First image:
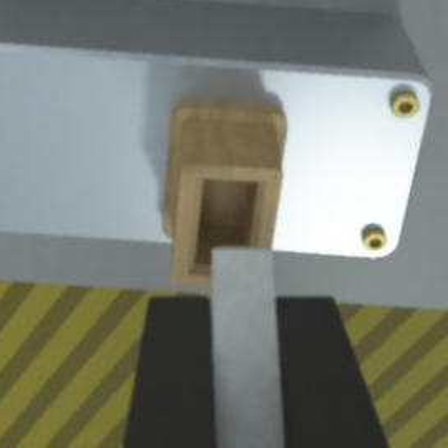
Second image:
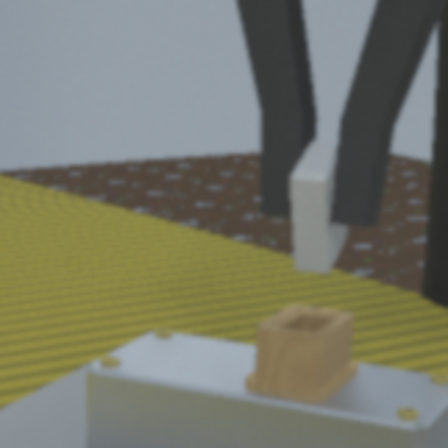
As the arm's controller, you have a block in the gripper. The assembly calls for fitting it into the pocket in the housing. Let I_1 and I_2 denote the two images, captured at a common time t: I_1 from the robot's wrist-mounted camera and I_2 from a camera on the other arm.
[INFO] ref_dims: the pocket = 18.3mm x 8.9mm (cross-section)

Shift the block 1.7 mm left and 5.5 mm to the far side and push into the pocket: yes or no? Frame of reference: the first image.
No. Swing the block's back end 20 deg to the near side, pivoting on its leading end. Twist it 4 deg clockwise, as seen from its back end. Then make that move, and guide it straight in.
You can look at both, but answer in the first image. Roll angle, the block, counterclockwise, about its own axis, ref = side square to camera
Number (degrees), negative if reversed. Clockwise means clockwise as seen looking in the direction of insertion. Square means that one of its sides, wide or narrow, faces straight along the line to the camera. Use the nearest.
-3
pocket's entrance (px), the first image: (225, 229)
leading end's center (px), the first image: (239, 271)
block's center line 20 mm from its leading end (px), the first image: (244, 422)
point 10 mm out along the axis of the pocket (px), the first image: (228, 275)
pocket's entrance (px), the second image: (306, 319)
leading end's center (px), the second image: (321, 255)
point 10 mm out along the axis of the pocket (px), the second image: (309, 278)
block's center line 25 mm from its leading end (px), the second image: (317, 162)
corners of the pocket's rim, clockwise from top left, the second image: (275, 325), (302, 309), (336, 314), (311, 331)
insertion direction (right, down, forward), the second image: [-0.02, 0.94, 0.33]
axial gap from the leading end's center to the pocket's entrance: 14.7 mm
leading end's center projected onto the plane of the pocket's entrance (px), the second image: (318, 315)
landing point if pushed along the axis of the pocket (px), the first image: (234, 202)
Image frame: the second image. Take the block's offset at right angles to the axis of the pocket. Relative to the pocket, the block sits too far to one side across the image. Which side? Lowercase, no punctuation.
right
